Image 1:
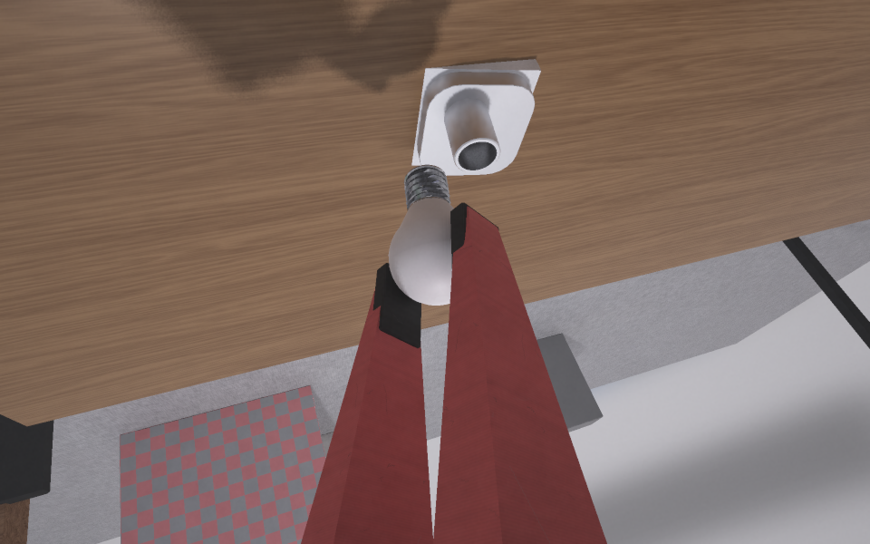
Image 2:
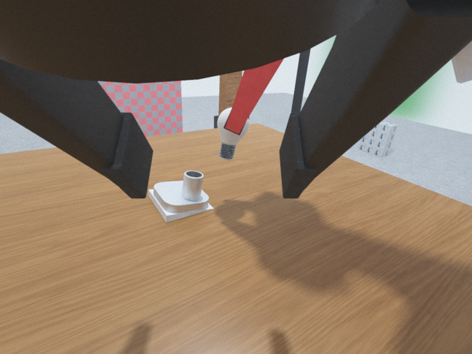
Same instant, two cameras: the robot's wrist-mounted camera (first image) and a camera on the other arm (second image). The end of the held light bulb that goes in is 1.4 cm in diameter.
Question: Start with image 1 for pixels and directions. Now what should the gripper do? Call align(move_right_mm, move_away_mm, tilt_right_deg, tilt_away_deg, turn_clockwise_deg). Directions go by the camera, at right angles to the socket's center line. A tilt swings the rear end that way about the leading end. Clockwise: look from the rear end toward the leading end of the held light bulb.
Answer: align(19.2, 17.3, 3, 1, 0)
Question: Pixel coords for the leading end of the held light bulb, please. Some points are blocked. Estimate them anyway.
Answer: (425, 178)
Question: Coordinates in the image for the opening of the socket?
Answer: (477, 156)
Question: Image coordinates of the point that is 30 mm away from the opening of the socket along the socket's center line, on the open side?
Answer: (496, 221)
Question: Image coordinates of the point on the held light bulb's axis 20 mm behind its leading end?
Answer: (432, 228)
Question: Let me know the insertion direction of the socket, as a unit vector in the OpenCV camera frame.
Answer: [-0.16, -0.85, 0.51]
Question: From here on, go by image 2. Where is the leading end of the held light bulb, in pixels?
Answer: (225, 157)
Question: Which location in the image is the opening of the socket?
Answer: (194, 174)
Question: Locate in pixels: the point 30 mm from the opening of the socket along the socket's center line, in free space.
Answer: (198, 141)
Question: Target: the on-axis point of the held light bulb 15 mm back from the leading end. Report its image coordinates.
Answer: (229, 141)
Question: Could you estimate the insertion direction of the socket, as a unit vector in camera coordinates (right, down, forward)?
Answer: [-0.18, 0.92, 0.35]
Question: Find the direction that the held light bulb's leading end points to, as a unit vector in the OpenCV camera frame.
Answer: [-0.23, 0.92, 0.33]
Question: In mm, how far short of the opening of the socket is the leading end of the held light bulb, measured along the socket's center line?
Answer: 19.0 mm
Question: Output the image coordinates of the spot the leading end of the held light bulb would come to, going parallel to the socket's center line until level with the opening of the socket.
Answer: (222, 176)
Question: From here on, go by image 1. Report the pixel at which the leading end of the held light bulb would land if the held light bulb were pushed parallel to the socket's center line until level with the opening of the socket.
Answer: (416, 137)
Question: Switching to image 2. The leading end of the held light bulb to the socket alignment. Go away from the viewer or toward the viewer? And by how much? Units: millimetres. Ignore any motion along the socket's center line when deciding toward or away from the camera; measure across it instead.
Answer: 4.1 mm toward
